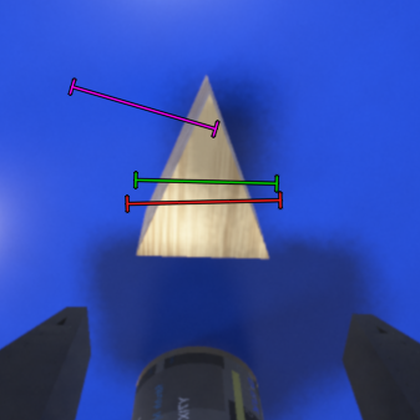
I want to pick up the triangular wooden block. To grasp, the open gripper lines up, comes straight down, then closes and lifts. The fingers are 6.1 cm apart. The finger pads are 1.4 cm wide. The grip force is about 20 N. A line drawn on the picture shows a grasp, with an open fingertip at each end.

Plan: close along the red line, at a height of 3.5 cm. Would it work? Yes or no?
Yes
